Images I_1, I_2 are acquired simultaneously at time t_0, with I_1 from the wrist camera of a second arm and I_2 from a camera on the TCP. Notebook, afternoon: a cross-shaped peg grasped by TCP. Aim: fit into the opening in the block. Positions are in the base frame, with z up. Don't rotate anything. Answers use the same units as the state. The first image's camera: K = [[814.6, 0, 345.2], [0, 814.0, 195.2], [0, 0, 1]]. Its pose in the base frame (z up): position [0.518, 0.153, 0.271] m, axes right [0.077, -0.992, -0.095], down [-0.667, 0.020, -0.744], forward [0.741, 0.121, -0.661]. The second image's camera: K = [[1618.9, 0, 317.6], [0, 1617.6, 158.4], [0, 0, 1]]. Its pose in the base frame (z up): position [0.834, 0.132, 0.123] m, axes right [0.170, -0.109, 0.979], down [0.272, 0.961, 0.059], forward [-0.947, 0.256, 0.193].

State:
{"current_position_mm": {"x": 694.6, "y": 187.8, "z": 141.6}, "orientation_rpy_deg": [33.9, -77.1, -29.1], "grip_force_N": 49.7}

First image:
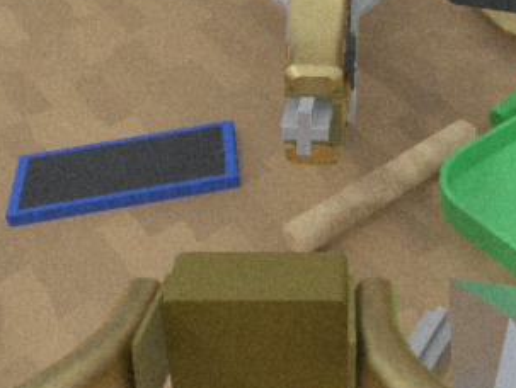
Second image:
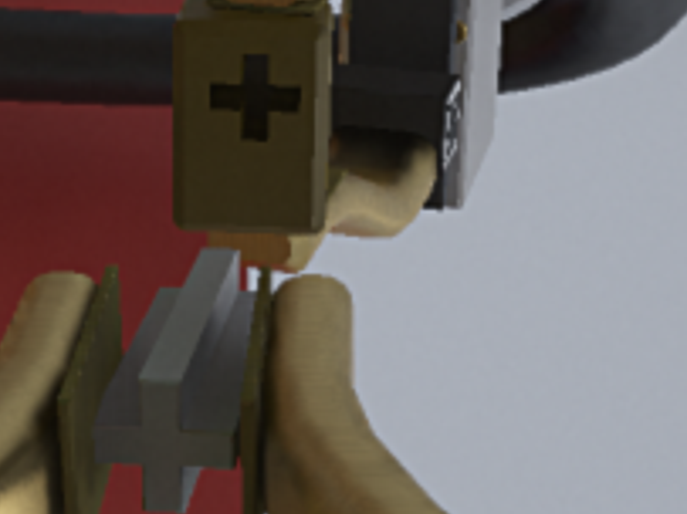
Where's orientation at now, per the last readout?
[33.9, -77.1, -29.1]

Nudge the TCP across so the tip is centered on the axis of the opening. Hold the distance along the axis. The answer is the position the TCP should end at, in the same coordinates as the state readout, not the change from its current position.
{"x": 694.5, "y": 187.2, "z": 140.8}
